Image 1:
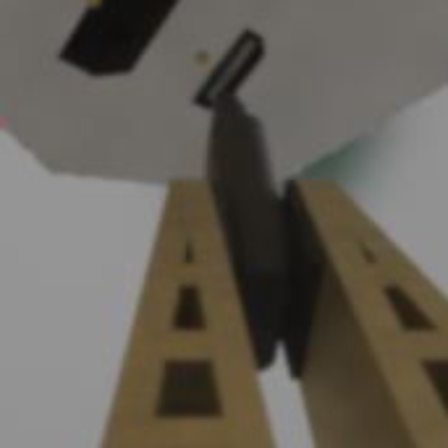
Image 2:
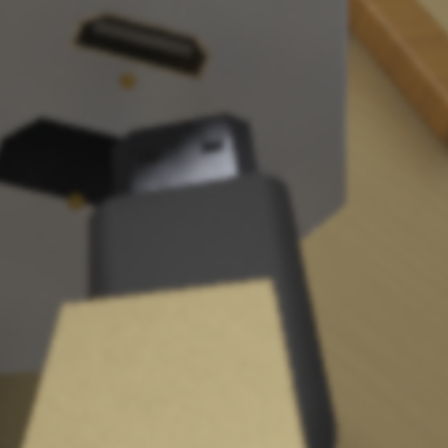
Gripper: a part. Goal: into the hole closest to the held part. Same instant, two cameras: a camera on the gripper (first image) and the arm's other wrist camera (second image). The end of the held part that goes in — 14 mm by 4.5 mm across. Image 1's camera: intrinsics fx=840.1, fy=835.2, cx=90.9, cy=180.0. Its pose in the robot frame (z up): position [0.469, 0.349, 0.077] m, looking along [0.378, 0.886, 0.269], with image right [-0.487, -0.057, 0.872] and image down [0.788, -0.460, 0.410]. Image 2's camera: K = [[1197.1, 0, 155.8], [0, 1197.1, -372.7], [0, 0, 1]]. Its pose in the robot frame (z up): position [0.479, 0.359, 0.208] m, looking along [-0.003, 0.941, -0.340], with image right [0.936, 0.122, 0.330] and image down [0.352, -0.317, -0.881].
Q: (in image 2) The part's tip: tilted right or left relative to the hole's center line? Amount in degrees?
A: Left, 2°
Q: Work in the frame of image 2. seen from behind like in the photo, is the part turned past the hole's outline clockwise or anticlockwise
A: anticlockwise
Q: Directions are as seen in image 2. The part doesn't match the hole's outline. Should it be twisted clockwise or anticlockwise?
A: clockwise
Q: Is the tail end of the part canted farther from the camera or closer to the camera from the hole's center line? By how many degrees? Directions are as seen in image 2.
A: Farther, 1°
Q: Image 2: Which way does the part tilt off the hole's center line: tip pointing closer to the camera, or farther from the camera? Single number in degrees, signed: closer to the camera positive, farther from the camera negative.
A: +1
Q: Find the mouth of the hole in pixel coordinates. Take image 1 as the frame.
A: (231, 73)
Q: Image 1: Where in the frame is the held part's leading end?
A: (225, 133)
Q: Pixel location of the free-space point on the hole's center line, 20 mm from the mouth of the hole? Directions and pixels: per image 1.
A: (249, 143)
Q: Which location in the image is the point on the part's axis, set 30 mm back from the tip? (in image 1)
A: (248, 281)
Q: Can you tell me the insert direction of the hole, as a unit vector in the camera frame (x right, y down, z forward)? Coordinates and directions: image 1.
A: [0.02, -0.57, 0.82]
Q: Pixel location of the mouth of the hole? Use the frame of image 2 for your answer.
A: (143, 43)
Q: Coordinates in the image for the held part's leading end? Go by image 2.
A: (181, 136)
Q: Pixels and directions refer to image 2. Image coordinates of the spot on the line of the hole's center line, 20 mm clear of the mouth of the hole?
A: (145, 190)
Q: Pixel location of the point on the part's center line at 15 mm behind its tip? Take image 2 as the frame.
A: (195, 266)
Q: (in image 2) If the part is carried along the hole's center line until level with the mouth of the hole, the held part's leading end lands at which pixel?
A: (177, 53)
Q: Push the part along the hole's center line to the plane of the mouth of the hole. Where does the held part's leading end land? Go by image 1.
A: (216, 92)
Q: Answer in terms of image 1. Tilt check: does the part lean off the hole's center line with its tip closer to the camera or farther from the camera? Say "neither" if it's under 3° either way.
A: neither
